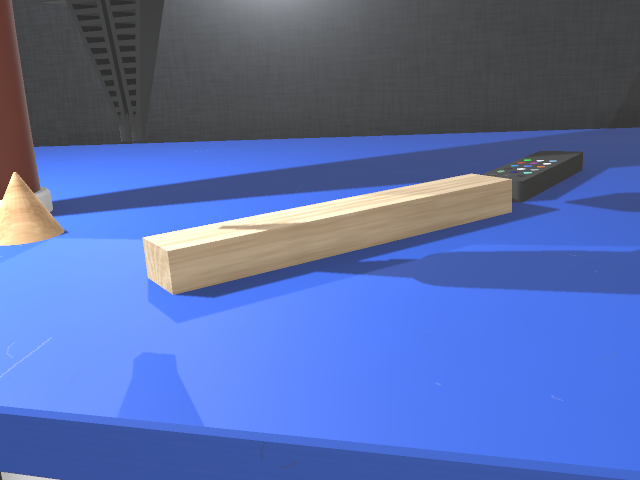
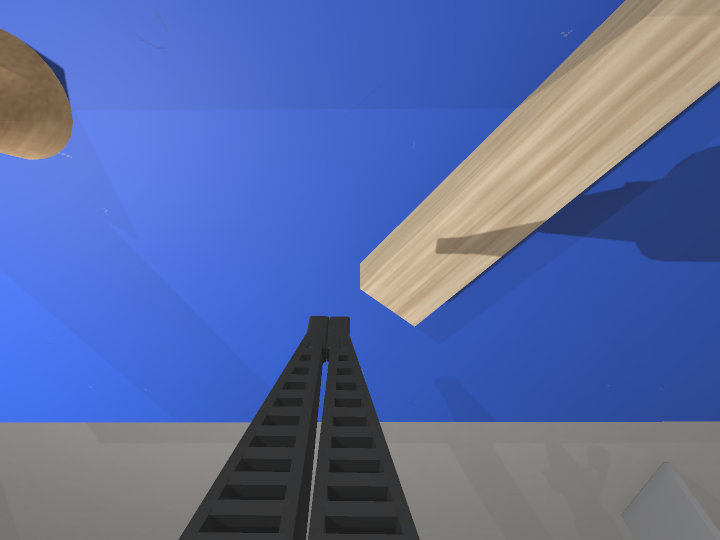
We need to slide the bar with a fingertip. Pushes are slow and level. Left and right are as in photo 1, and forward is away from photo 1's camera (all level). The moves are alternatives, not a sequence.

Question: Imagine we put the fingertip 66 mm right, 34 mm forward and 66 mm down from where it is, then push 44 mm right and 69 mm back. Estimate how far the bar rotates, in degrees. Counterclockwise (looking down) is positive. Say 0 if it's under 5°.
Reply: 28

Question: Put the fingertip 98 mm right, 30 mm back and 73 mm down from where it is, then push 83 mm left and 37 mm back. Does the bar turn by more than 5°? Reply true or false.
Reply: false

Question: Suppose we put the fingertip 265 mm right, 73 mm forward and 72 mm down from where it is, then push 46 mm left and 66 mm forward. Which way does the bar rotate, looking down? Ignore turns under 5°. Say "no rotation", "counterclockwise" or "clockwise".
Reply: counterclockwise

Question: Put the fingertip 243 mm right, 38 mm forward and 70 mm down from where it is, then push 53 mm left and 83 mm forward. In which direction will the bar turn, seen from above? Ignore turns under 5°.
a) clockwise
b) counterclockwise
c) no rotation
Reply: b

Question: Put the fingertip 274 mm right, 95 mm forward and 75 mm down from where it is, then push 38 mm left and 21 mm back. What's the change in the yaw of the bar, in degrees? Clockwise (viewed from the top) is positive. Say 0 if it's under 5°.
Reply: 0

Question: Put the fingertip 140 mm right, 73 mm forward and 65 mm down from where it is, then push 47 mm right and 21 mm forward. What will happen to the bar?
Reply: It slides along with almost no turn.
